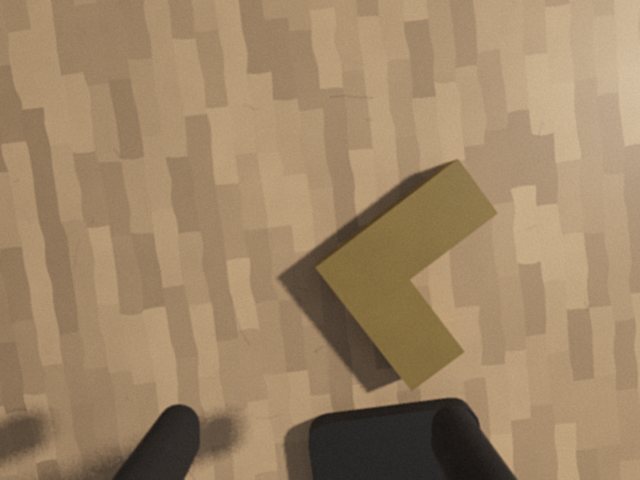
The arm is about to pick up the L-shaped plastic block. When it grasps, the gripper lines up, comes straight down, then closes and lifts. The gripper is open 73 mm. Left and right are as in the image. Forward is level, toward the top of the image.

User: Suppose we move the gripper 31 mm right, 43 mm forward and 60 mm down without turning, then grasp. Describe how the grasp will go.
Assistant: It's held firmly, and lifts cleanly.
